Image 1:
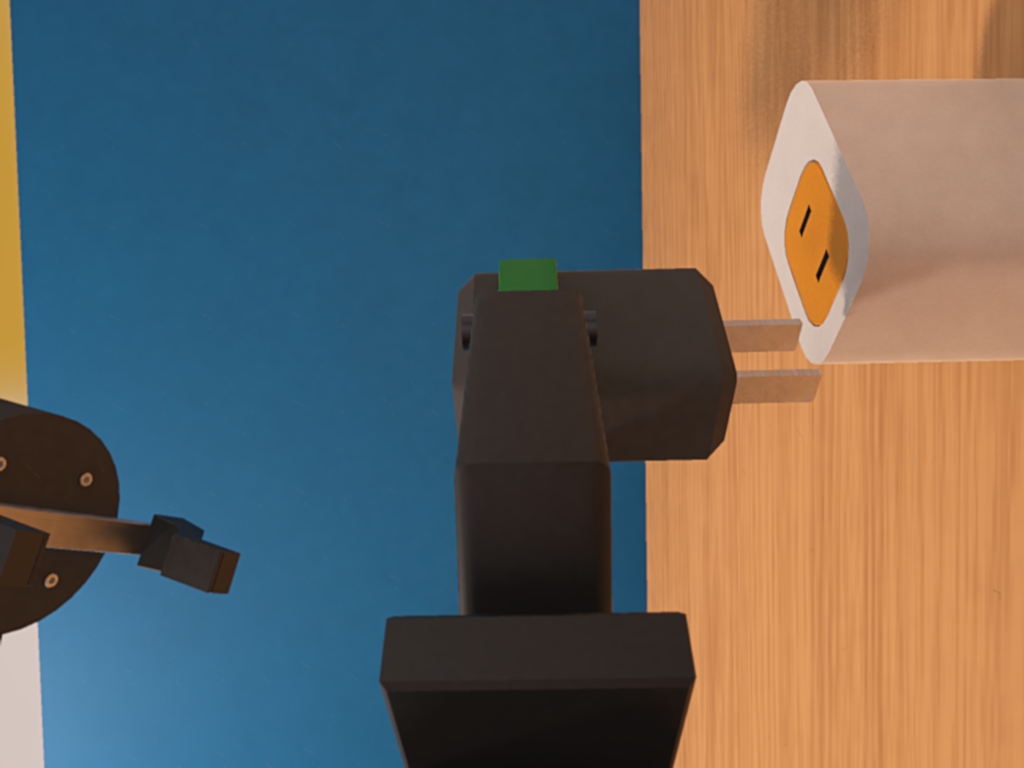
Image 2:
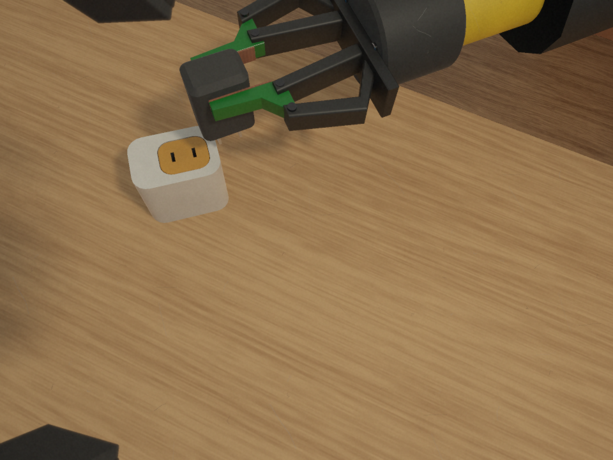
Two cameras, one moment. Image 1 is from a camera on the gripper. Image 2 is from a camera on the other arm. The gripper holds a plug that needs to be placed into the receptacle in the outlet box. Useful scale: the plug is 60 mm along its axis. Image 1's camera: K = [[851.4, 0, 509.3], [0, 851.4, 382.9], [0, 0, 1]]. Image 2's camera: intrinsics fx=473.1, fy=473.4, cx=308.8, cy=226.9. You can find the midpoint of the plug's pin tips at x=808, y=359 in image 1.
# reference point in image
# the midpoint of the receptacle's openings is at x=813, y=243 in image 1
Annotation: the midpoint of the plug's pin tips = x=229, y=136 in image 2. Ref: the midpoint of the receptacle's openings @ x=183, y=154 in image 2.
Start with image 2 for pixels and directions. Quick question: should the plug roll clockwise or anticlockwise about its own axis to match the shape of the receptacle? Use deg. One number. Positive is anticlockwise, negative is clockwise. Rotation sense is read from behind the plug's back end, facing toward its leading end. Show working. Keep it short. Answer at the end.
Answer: Across its leading end, its midline runs from x=217, y=140 to x=240, y=132
Matched to the receptacle, that would run from x=217, y=139 to x=240, y=134
So it's rolled about 7° anticlockwise
Final answer: -7
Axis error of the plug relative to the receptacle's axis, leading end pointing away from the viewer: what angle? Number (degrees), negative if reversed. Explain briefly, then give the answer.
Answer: Leading end at x=229, y=136
50 mm back along its center line: x=216, y=81
If it were straight, that would be at x=218, y=77
The difference has a component of 3.4 px toward the viewer
At about 1.57 px/mm, that's 3.4 / 1.57 = 2.2 mm
Its back end leans asin(2.2 / 50) = 3° that way, so its leading end points away from the viewer
Final answer: 3
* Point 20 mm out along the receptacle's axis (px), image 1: x=710, y=244
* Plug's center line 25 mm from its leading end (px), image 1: x=661, y=362
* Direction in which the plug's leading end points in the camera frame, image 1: [1.00, -0.02, -0.02]
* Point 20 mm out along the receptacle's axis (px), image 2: x=176, y=135
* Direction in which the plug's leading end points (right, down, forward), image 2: [-0.03, 0.37, 0.93]
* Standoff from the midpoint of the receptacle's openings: 8.4 mm
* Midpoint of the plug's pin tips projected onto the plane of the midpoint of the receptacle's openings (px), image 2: x=230, y=144
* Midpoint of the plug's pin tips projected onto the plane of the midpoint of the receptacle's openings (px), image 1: x=856, y=358
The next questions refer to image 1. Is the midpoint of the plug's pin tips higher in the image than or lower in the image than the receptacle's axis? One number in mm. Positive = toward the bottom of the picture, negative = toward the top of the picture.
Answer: 20.9
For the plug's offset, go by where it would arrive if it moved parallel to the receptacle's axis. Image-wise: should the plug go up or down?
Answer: Up
